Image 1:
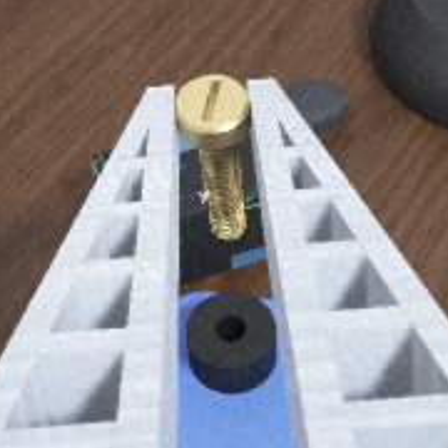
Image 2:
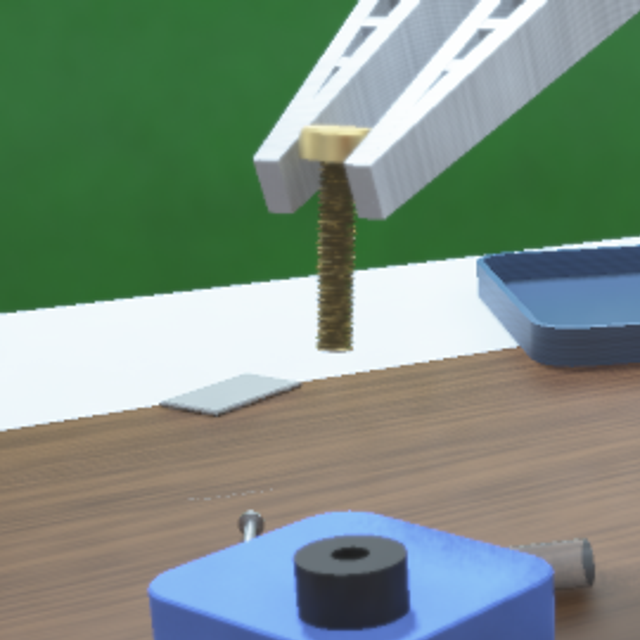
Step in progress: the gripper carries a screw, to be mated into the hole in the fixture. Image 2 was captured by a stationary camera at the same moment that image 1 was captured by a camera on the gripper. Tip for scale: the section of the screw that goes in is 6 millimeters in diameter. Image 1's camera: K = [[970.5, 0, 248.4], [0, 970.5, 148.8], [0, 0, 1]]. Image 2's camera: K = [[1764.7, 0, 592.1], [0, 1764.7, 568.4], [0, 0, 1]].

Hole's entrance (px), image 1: (230, 328)
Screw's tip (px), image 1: (228, 226)
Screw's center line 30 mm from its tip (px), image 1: (213, 113)
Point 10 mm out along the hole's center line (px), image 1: (228, 298)
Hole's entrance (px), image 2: (350, 553)
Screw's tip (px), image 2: (334, 349)
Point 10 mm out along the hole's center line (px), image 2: (346, 493)
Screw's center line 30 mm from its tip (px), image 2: (338, 147)
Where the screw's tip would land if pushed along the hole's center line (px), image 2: (348, 550)
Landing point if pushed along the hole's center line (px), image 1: (236, 333)
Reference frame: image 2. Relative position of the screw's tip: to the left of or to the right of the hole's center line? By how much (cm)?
Left, 0.03 cm
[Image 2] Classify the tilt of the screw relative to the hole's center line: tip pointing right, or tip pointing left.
Left
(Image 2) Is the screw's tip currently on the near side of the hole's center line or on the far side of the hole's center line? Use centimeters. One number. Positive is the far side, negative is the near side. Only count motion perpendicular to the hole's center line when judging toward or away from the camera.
0.15
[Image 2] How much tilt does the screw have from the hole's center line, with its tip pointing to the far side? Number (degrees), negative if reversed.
-4
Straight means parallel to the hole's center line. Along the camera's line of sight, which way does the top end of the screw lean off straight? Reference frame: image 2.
Away from the camera
